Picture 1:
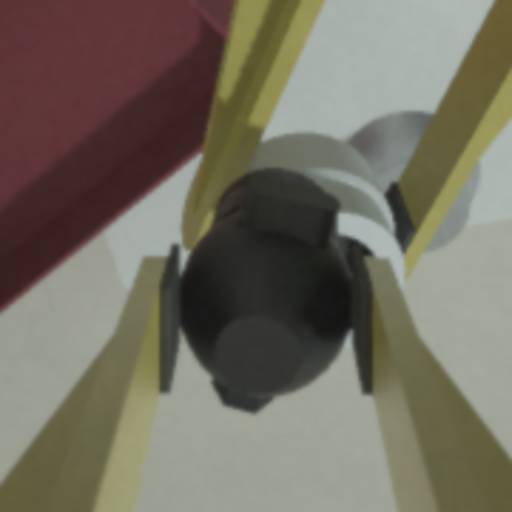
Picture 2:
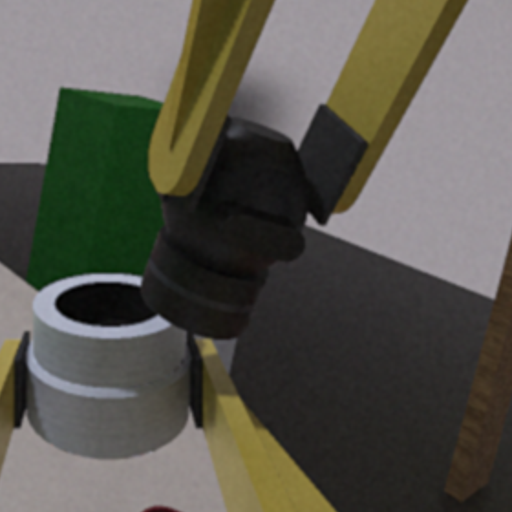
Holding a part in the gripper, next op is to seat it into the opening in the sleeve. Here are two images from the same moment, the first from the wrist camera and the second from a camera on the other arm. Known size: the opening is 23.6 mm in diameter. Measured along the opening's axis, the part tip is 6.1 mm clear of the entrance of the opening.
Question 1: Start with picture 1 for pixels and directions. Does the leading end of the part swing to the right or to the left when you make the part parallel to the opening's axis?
Left
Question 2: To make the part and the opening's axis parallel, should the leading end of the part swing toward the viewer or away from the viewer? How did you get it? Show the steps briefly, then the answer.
Leading end at (276, 223)
30 mm back along its center line: (262, 325)
If it were straight, that would be at (316, 352)
The difference has a component of 36.1 px toward the viewer
At about 5.25 px/mm, that's 36.1 / 5.25 = 6.9 mm
Its tail end leans asin(6.9 / 30) = 13° that way, so its leading end points away from the viewer
Final answer: Toward
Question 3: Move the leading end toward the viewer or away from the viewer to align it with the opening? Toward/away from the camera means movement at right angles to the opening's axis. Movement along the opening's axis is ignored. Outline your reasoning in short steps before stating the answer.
Picture 1: leading end at (276, 223), opening at (320, 285)
Picture 2: leading end at (191, 307), opening at (109, 302)
Let g be the gap along the axis, d the offset away from picture 1's camera, and s the offset to the right in picture 1
s ≈ -4.0 mm
In picture 1 it looks -12.0 mm out along the axis: 0.68 g + 0.73 d + 0.01 s = -12.0
In picture 2 it looks -0.7 mm out along the axis: 0.92 g + 0.33 d - 0.23 s = -0.7
Solving: g = 6.2 mm, d = -22.1 mm
Final answer: Away
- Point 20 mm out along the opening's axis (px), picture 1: (348, 367)
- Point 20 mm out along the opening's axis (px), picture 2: (110, 212)
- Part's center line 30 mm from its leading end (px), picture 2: (247, 164)
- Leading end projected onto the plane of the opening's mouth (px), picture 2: (191, 337)
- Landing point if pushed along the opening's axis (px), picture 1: (269, 201)
